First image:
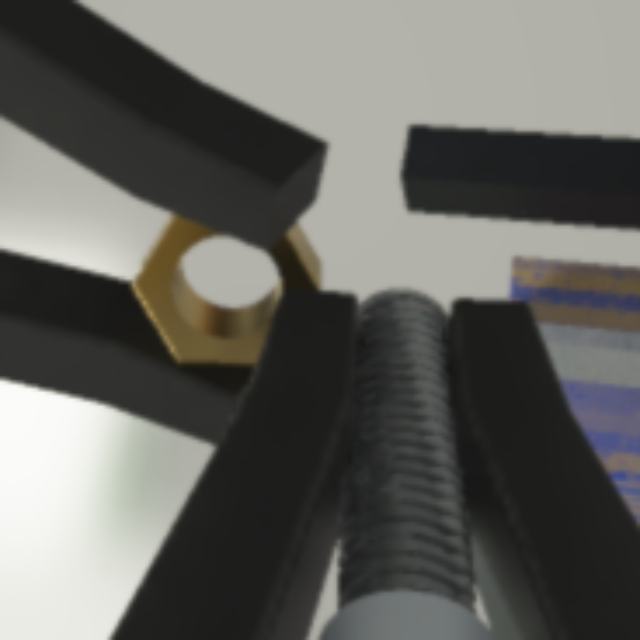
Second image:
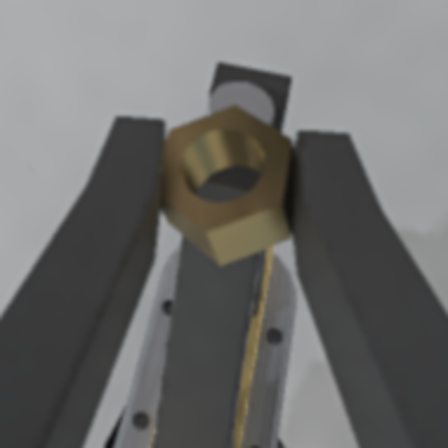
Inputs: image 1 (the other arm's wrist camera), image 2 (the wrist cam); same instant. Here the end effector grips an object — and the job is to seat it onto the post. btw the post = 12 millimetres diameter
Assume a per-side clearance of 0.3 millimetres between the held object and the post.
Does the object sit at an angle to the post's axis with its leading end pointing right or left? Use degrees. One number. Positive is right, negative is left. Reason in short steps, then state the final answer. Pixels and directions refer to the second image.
Leading end at (234,200)
10 mm back along its center line: (222,165)
If it were straight, that would be at (239,165)
The difference has a component of 16.9 px left
At about 6.84 px/mm, that's 16.9 / 6.84 = 2.5 mm
Its rear end leans asin(2.5 / 10) = 14° that way, so its leading end points right
Final answer: 14
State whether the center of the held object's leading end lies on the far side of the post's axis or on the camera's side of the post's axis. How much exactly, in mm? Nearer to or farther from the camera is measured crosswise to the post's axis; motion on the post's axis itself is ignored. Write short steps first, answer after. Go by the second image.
The second image: leading end at (234,200), post at (240,106)
The first image: leading end at (226,287), post at (400,328)
Let g be the gap along the axis, d the offset away from the second image's camera, and s the offset to the right in the second image
s ≈ 1.0 mm
In the second image it looks -14.6 mm out along the axis: 0.6 g + 0.8 d = -14.6
In the first image it looks -20.0 mm across the axis (right is positive): 0.99 d + 0.14 s = -20.0
Solving: g = 2.8 mm, d = -20.3 mm
Final answer: camera's side, 20.3 mm
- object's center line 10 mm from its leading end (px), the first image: (232,260)
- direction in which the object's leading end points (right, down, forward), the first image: [-0.04, 0.20, -0.98]
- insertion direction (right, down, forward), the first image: [-0.09, 0.43, -0.90]
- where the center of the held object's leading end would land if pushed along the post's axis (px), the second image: (233,208)
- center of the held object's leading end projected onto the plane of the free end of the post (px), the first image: (223,301)
